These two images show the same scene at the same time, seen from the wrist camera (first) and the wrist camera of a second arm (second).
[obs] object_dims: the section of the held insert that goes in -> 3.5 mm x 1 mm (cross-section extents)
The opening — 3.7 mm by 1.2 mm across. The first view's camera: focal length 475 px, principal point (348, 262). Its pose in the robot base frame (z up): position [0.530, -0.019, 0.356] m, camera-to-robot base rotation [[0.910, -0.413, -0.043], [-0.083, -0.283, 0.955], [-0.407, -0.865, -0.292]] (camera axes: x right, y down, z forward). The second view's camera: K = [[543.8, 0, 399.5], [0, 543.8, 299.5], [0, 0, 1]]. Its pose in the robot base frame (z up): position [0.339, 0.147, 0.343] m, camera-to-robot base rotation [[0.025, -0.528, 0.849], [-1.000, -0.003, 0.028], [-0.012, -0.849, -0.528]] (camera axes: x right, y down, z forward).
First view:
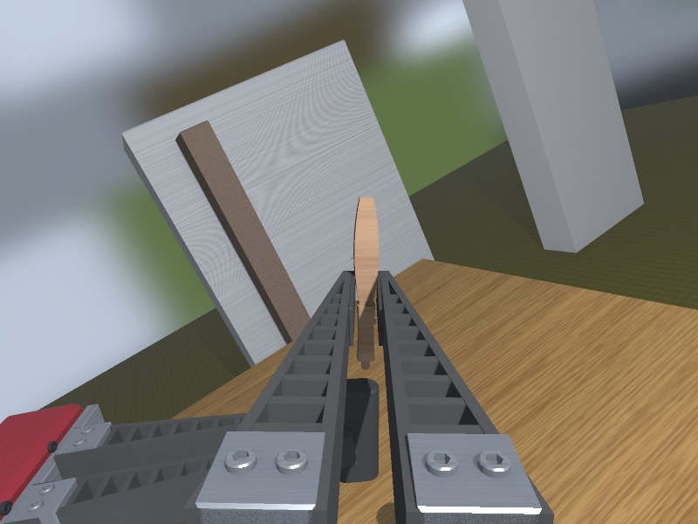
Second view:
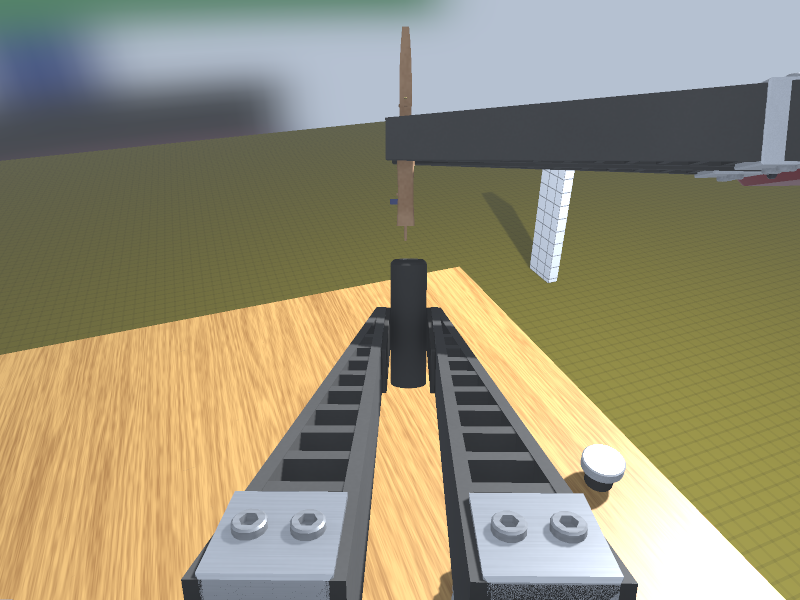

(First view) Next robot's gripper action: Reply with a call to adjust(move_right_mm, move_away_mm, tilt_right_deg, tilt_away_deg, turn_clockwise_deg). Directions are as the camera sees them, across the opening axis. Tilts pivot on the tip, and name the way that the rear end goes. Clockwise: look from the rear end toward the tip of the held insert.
adjust(0.0, 0.1, 0, 0, 0)
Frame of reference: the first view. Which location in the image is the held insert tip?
(365, 369)
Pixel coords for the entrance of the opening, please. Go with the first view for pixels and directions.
(365, 383)
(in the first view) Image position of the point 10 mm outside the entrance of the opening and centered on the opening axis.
(365, 361)
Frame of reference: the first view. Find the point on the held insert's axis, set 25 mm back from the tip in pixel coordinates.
(365, 311)
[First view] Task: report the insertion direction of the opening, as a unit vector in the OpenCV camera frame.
[0.01, 0.96, 0.29]
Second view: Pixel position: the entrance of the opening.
(405, 259)
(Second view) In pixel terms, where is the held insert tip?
(405, 240)
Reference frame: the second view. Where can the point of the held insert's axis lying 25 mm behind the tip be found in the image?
(405, 166)
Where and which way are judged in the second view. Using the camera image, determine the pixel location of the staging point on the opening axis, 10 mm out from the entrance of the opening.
(405, 230)
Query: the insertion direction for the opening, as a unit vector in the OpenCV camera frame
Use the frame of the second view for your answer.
[0.00, 0.99, 0.15]
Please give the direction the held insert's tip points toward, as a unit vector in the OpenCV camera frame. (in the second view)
[0.00, 0.99, 0.14]
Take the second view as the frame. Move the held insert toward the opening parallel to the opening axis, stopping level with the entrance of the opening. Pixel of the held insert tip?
(405, 259)
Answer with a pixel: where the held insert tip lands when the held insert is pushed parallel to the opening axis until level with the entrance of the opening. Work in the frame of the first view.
(365, 383)
